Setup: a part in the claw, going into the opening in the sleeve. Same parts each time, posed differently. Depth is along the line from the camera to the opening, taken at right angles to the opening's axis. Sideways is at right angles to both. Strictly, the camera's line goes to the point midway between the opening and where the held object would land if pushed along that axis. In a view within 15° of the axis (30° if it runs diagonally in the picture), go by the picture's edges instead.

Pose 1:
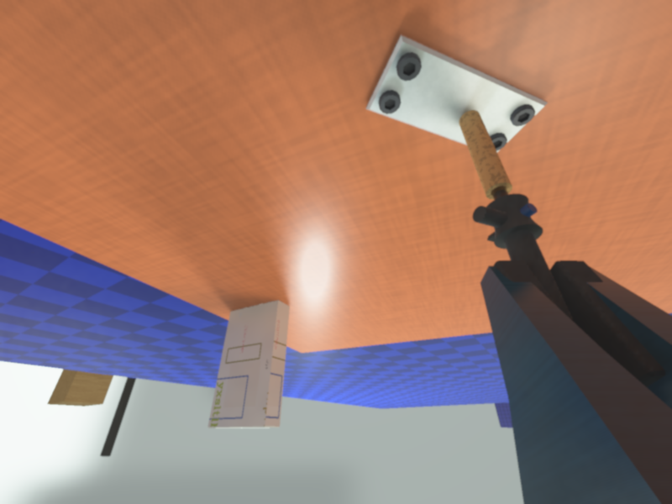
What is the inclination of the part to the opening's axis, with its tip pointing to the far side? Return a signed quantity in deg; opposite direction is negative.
0.0
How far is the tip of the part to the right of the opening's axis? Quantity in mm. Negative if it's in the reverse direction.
0

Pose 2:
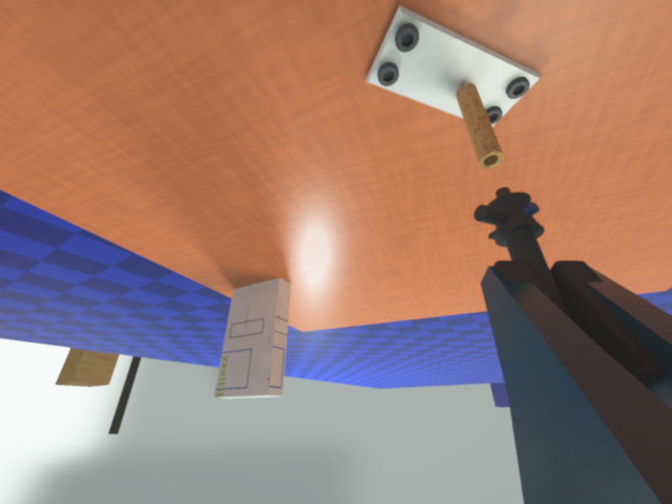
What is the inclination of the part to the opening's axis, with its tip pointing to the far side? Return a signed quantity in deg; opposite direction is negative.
0.0
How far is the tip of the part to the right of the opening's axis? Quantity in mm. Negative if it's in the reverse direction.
0

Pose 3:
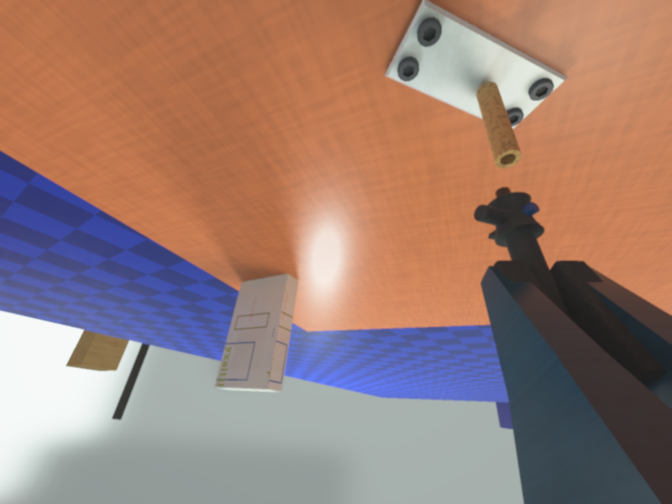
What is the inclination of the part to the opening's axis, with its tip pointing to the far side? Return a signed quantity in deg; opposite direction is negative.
-3.4
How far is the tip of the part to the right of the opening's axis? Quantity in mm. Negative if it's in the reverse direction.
-3

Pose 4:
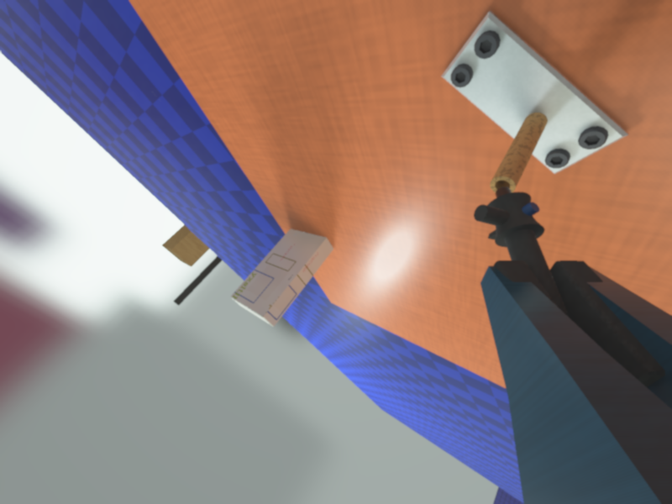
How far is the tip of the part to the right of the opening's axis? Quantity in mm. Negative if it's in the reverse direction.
+1

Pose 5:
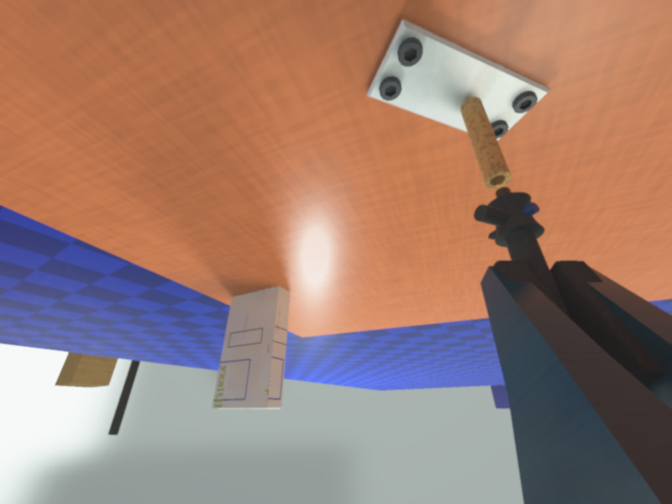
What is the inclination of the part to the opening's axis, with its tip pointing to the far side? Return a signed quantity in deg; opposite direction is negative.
0.0
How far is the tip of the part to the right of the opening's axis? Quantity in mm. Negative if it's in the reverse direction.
0

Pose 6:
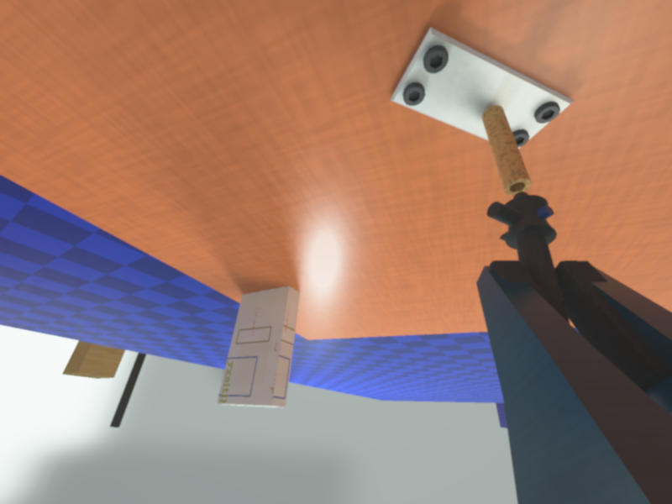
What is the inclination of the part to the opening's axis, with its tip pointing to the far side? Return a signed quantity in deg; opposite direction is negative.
+6.3
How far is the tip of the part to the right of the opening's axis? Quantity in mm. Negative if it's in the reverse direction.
0

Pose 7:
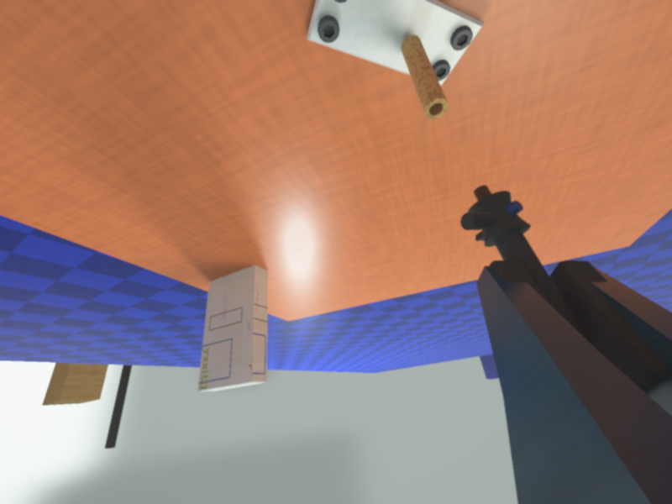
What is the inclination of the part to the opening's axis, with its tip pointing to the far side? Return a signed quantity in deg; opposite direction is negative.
-6.7
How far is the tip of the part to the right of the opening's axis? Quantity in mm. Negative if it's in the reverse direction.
+2

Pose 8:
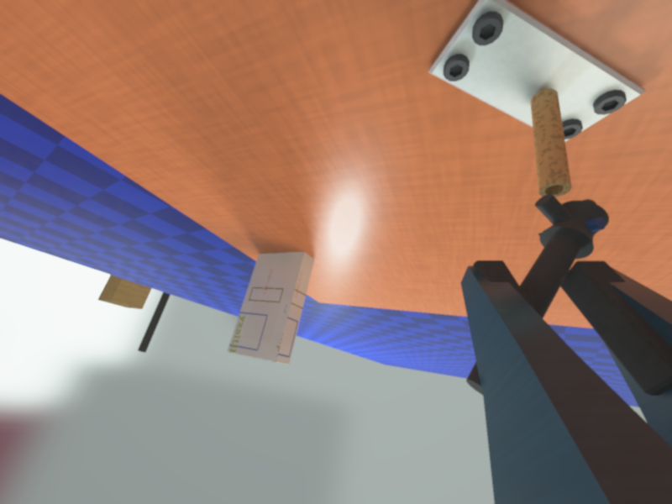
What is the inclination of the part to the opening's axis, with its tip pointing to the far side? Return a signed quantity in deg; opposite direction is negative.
+20.1
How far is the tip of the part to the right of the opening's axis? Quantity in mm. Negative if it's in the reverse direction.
+6
